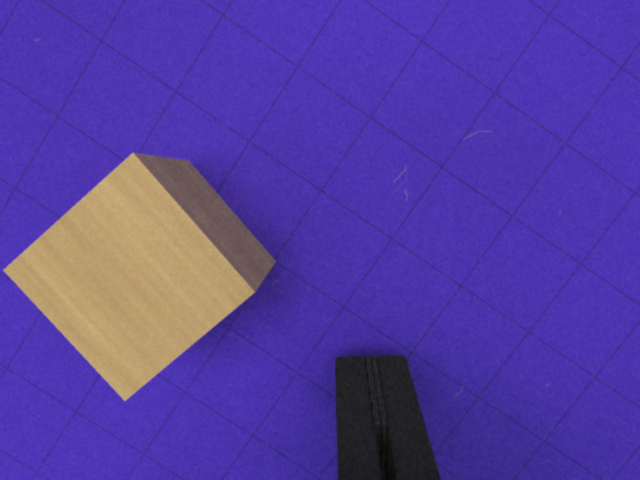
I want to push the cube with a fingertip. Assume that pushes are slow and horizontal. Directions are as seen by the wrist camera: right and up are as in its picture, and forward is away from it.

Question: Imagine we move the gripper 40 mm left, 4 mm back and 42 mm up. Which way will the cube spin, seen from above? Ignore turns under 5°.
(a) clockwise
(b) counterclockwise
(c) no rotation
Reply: b

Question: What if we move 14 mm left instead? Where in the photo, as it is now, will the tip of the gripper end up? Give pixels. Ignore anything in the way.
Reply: [320, 386]
